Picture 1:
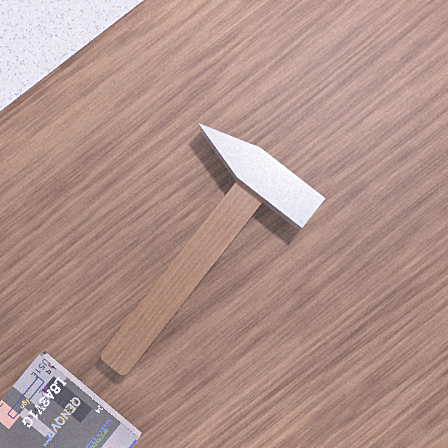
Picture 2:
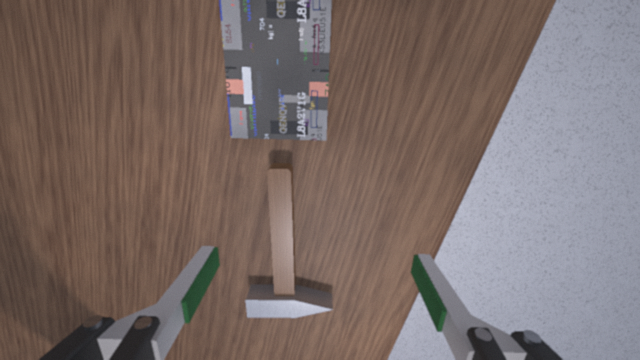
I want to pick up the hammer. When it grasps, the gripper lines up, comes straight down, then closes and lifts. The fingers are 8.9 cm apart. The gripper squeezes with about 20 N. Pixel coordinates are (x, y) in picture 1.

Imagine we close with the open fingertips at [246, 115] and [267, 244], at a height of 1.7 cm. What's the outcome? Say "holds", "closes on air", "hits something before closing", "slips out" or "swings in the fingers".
holds
